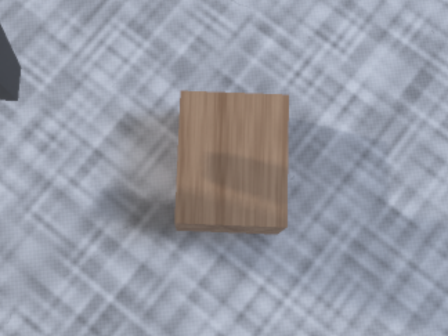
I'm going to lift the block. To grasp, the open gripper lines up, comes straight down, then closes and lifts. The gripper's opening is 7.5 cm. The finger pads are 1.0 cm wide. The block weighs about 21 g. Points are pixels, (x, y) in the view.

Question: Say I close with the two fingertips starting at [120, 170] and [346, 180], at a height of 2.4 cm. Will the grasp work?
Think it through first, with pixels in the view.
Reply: Way in: clear.
Between the pads: nothing. They close 0.4 cm short of it.
Answer: No.
